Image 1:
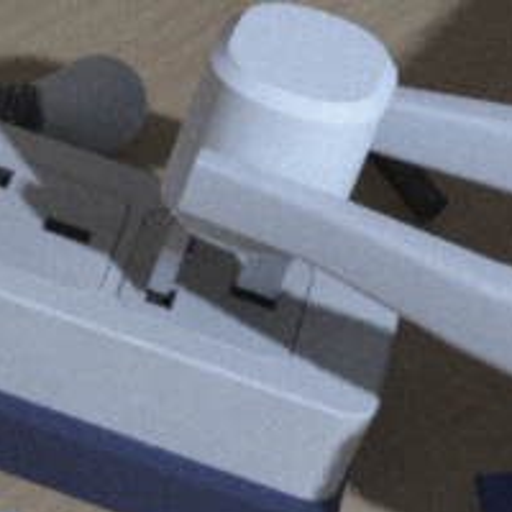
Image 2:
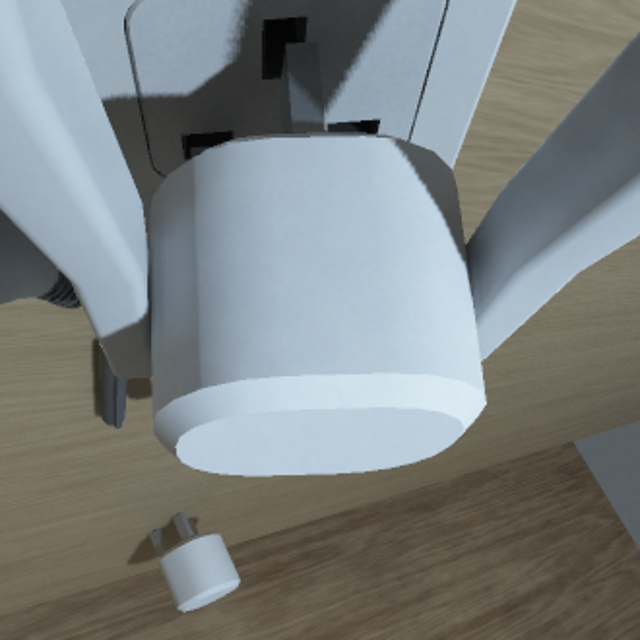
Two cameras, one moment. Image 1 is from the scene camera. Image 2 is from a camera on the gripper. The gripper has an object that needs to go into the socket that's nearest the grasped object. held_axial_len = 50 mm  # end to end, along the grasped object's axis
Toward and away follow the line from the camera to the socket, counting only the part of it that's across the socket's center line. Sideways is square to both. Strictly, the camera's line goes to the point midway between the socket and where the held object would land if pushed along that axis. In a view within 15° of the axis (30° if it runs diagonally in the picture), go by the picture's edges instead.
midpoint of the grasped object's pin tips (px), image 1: [220, 276]
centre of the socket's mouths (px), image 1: [217, 283]
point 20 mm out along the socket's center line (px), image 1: [253, 198]
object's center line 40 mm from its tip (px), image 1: [290, 98]
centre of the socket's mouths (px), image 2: [281, 93]
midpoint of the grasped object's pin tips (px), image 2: [290, 106]
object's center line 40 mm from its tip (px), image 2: [310, 372]
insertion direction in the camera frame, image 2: [-0.04, -0.96, 0.28]
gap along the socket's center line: 2.4 mm
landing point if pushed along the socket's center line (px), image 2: [289, 92]
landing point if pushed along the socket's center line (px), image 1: [216, 286]
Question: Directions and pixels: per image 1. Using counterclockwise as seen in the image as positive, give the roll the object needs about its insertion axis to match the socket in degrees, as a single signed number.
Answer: 4.2
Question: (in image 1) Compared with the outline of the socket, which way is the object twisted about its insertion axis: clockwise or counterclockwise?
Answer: It's twisted clockwise.
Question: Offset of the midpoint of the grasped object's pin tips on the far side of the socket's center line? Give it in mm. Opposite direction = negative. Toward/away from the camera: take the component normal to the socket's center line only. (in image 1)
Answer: -1.1
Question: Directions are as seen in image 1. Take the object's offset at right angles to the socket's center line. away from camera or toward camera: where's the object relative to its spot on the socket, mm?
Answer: toward camera, 1.1 mm
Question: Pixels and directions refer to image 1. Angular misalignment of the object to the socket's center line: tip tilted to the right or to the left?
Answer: right
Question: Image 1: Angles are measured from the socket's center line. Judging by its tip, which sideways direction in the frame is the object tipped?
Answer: Right
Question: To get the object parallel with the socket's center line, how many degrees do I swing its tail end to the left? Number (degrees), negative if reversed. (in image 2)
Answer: -0.7
